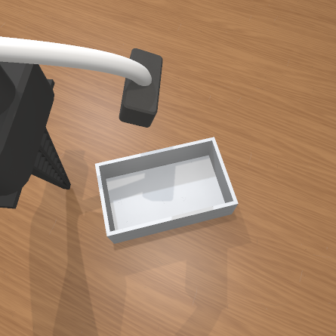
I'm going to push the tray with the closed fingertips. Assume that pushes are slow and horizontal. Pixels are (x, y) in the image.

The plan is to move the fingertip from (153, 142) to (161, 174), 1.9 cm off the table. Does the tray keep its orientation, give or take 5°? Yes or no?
Yes
